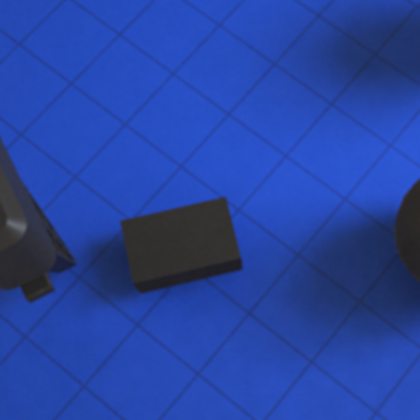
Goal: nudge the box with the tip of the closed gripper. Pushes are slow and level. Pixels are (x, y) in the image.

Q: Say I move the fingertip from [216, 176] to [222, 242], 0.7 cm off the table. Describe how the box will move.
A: It slides, and turns clockwise by about 35° (seen from above).
